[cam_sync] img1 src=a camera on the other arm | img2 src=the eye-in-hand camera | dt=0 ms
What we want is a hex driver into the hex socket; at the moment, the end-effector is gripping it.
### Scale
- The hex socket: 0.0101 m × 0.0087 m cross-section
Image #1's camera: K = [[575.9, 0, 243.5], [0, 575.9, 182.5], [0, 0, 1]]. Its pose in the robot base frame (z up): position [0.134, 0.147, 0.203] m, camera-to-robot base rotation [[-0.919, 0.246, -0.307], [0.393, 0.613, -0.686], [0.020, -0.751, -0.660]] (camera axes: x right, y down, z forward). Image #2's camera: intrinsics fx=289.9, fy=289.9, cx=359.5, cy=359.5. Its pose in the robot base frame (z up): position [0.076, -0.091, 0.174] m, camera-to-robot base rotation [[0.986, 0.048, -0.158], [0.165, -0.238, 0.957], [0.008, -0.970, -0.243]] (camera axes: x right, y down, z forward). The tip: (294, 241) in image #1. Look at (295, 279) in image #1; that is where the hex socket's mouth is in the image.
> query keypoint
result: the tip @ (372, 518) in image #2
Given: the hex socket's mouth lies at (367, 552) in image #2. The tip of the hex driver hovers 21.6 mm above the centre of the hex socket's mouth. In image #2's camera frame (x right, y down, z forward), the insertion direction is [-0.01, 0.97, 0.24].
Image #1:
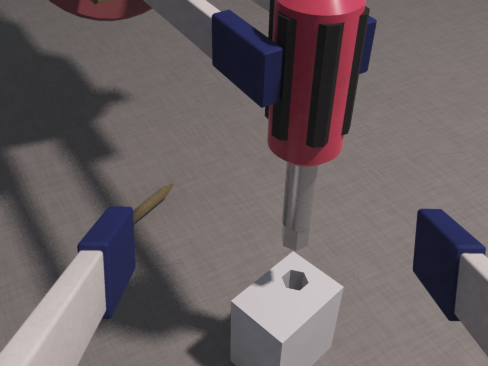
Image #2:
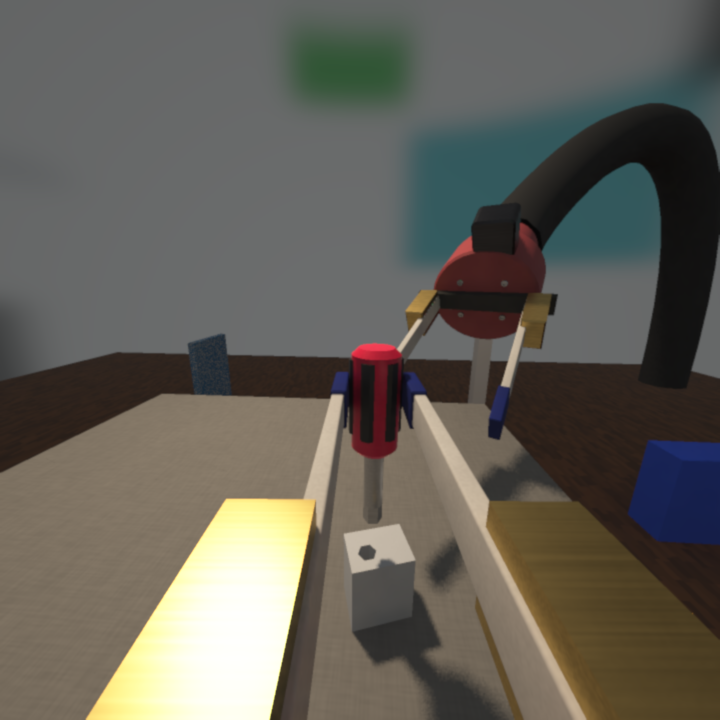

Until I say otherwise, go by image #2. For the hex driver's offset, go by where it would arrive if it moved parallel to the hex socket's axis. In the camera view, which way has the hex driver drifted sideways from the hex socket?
To the right
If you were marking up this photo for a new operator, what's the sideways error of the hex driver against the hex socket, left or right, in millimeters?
Right, 2.3 mm
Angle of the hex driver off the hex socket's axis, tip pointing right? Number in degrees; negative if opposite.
0
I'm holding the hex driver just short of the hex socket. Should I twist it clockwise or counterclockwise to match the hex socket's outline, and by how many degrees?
Counterclockwise, 13 degrees.
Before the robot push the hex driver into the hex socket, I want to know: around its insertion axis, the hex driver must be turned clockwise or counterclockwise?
Counterclockwise
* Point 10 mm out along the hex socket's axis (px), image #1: (297, 261)
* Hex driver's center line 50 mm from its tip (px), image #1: (307, 119)
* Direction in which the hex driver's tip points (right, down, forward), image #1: [-0.01, 0.75, 0.66]
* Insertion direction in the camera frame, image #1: [-0.02, 0.75, 0.66]
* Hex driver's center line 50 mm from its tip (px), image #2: (374, 429)
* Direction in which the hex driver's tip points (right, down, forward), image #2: [-0.01, 0.97, 0.25]
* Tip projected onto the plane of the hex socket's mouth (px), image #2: (371, 552)
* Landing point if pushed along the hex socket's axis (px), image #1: (289, 282)
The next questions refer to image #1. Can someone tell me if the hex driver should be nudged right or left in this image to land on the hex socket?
It should be nudged right.
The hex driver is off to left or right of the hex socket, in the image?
Left
